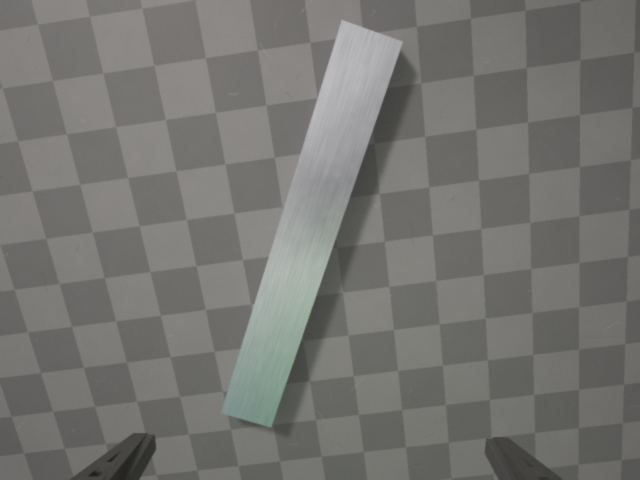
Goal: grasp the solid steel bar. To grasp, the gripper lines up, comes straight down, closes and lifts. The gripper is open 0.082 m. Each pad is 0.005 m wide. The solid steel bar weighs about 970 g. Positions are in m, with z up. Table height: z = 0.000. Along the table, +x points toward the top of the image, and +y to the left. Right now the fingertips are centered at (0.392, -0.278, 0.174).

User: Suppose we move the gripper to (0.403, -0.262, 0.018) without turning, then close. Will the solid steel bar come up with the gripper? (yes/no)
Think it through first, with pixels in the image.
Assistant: Open fingertips: (231, 248) and (362, 250)
Their height above the table: 0.018 m
Way in: clear.
Between the pads: nothing. They close 0.005 m short of it.
Answer: no
